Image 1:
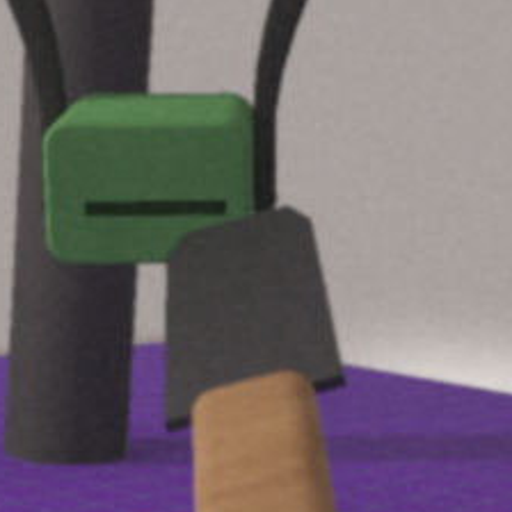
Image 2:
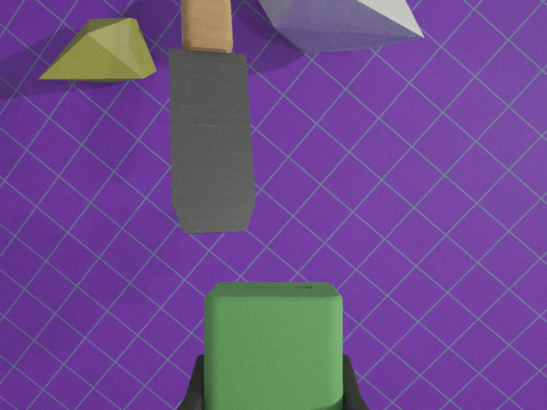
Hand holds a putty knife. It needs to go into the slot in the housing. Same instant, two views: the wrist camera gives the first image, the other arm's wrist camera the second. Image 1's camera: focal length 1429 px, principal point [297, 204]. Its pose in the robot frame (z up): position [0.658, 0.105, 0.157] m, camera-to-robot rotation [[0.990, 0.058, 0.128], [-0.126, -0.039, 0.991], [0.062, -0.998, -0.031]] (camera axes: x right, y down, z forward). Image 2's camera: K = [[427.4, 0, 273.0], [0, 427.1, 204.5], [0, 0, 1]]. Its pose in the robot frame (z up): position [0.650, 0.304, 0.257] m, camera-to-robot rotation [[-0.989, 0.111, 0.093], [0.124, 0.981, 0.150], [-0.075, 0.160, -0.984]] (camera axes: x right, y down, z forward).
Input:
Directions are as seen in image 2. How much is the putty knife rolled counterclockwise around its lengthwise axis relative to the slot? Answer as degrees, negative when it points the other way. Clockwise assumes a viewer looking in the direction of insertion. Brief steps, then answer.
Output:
Across its tip, its midline runs from [184, 233] to [245, 231]
Matched to the slot, that would run from [184, 235] to [246, 230]
So it's rolled about 15° counterclockwise
Answer: 15

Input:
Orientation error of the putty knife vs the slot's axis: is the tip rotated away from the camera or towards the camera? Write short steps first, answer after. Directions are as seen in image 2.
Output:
If it were straight, the putty knife would be seen about 88° from end-on
It's seen about 100° from end-on
Its tail end leans 100 - 88 = 12° away from the camera, so its tip points towards the camera
Answer: Towards

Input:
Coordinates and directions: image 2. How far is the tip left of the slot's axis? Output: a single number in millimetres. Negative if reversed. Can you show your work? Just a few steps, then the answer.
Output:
Tip at [215, 232], slot at [268, 287]
Gap along the axis ≈ 14.7 mm
Pushed straight in, it lands at [215, 287]
Its miss has a component of 53.2 px left
Scale that way ≈ 3.73 px/mm
Offset = 53.2 / 3.73 = 14.3 mm
Answer: 14.3

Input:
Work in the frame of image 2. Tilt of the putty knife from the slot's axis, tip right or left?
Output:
Right

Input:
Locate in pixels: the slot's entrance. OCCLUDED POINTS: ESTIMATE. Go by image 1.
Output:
[155, 208]

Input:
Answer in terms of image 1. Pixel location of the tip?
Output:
[237, 220]

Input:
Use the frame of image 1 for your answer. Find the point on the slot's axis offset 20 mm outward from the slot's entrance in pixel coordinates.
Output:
[142, 236]

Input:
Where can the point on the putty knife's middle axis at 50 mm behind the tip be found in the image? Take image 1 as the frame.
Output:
[253, 387]

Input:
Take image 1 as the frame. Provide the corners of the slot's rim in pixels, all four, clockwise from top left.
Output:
[84, 201], [225, 200], [226, 215], [84, 216]

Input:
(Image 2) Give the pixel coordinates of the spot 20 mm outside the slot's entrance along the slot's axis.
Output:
[268, 213]

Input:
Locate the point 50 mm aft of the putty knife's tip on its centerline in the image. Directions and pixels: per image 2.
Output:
[208, 65]

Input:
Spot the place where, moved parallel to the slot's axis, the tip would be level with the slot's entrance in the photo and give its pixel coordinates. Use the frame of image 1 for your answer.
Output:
[240, 200]

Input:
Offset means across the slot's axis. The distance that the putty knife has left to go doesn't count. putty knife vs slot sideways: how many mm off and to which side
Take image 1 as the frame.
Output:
14.2 mm, right

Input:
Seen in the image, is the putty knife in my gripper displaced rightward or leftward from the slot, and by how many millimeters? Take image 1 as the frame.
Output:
Rightward, 14.2 mm
